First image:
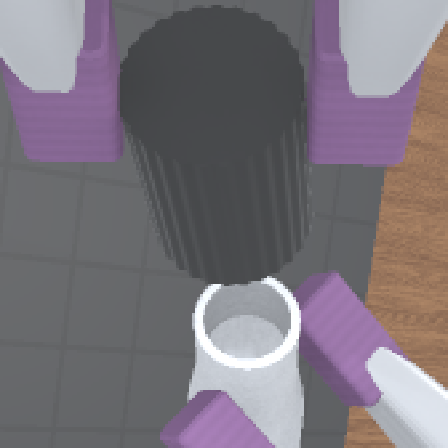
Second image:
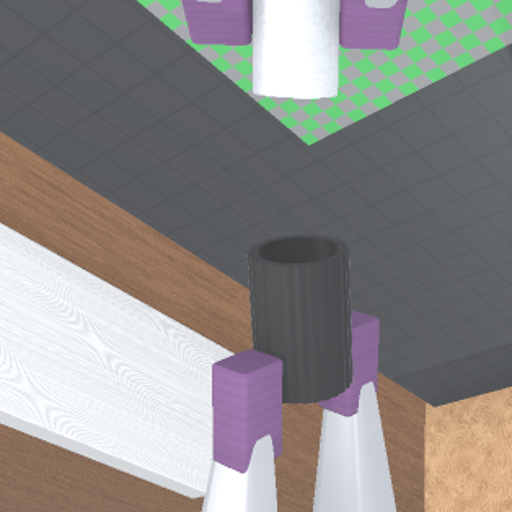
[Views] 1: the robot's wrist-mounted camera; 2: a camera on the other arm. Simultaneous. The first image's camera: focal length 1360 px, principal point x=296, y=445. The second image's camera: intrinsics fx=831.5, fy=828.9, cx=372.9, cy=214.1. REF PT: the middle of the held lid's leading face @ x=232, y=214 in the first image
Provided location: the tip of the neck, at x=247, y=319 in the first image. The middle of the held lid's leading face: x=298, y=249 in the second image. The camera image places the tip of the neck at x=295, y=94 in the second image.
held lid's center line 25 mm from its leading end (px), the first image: x=211, y=93
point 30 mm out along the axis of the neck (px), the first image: x=248, y=212
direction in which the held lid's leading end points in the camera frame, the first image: [0.04, 0.33, 0.94]
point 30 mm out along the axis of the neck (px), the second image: x=293, y=259
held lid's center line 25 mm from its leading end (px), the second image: x=303, y=372
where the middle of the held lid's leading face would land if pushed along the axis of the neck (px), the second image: x=300, y=94
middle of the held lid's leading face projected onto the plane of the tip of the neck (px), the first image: x=233, y=315
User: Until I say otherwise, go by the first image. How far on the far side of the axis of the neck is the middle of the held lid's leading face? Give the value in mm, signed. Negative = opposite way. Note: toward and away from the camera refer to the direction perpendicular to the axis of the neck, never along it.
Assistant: 1
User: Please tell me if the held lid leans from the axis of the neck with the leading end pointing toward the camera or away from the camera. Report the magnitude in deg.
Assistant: 0°
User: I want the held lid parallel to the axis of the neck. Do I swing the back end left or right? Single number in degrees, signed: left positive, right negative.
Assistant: -5
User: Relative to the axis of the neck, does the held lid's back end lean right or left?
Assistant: left
